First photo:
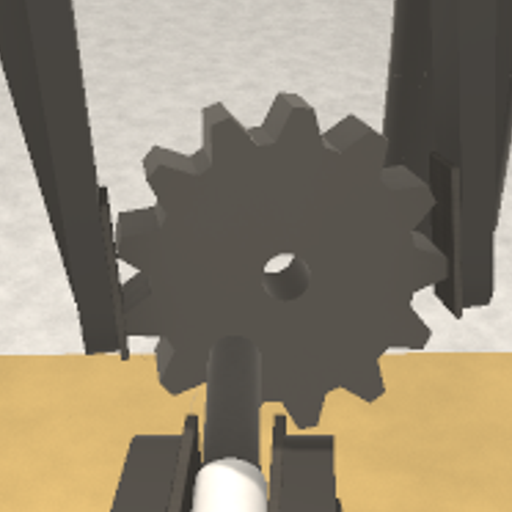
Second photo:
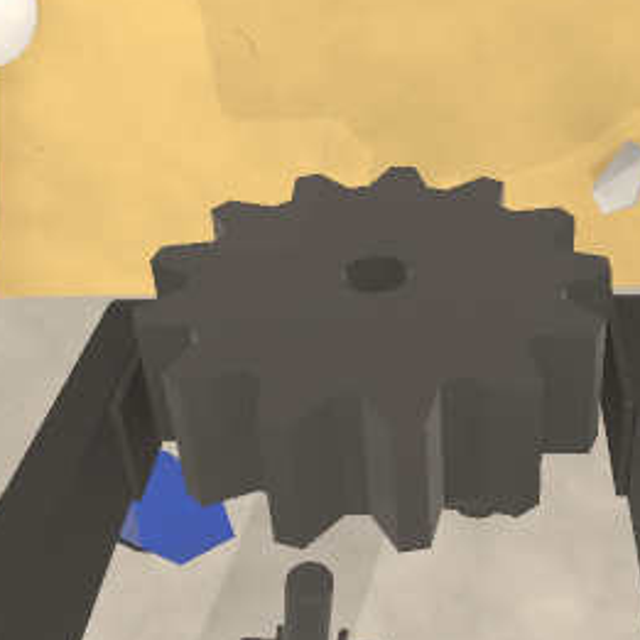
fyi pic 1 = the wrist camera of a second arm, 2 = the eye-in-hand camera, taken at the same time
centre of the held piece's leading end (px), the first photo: [286, 277]
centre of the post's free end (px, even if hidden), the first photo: [234, 354]
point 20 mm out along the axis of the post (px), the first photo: [237, 279]
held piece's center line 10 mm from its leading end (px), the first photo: [276, 258]
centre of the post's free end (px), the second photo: [309, 579]
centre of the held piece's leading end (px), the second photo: [384, 385]
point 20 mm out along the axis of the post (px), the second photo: [315, 481]
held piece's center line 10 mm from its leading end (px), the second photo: [379, 310]
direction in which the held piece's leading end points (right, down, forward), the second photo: [0.01, 0.85, 0.53]
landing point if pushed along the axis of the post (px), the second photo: [365, 545]
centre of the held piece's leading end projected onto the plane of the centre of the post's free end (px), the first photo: [291, 390]

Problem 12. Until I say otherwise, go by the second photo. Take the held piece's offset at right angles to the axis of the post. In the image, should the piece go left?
Yes

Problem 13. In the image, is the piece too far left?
No

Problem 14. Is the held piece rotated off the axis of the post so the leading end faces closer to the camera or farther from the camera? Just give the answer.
closer

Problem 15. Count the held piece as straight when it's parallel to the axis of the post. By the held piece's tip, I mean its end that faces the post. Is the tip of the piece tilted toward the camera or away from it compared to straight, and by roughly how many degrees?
Toward the camera, 9.4°

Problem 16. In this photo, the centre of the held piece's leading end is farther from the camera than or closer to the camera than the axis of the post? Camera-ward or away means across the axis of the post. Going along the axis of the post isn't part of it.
farther

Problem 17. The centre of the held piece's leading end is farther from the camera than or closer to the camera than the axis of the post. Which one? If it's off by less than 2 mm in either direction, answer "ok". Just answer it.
farther

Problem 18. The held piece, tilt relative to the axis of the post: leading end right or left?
right

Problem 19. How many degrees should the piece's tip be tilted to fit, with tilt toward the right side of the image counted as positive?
-7.8°

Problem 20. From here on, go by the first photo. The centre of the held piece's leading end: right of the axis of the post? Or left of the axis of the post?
right

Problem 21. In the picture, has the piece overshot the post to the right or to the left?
It has overshot to the right.
